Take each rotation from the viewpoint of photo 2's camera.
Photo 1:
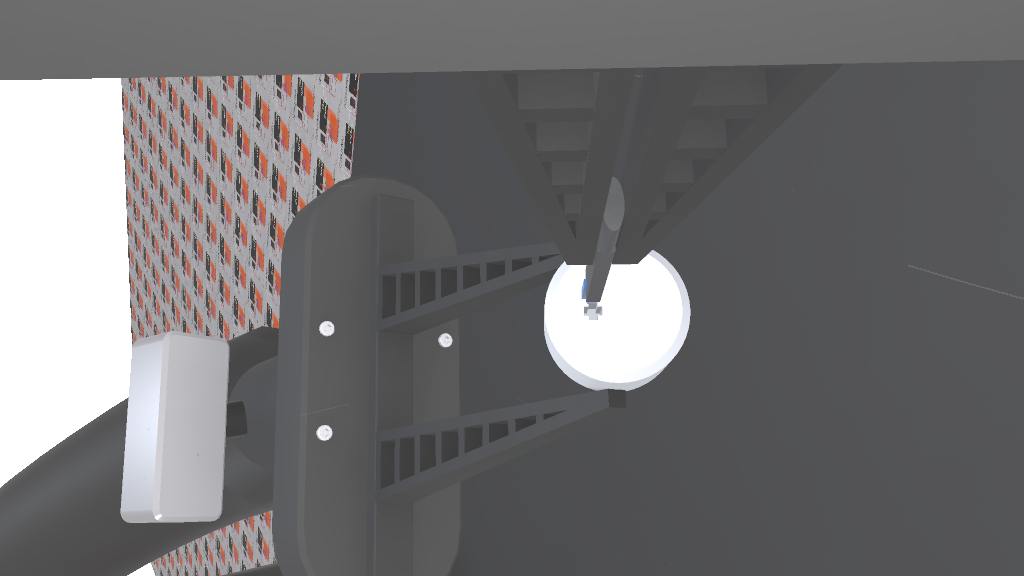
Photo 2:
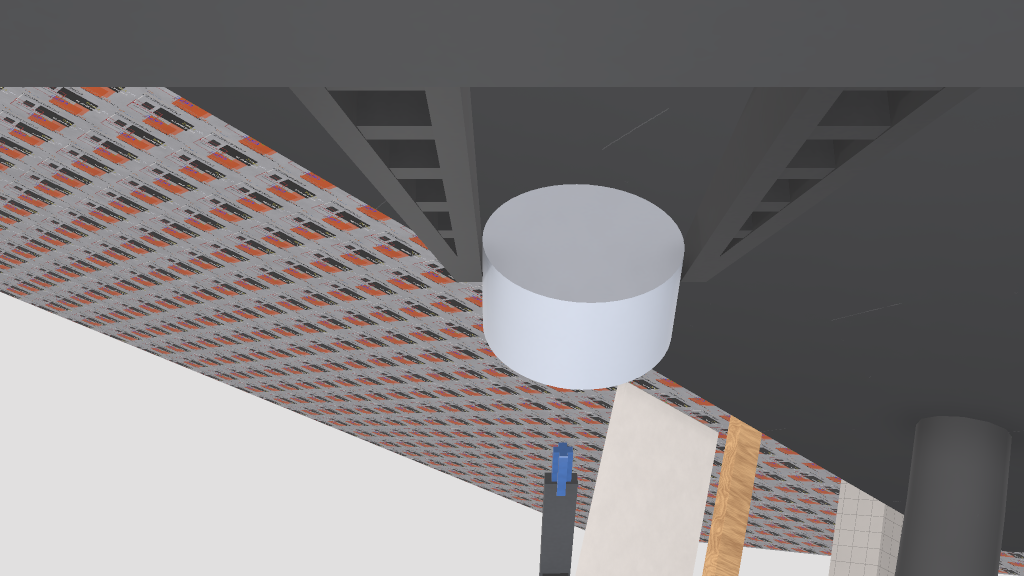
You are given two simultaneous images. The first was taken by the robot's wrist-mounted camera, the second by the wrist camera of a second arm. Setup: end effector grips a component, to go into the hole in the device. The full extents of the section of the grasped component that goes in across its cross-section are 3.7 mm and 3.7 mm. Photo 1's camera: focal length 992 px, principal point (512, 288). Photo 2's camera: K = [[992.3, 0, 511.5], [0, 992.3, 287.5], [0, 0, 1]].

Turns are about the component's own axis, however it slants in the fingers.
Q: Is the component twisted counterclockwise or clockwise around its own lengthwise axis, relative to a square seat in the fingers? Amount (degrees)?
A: 0°
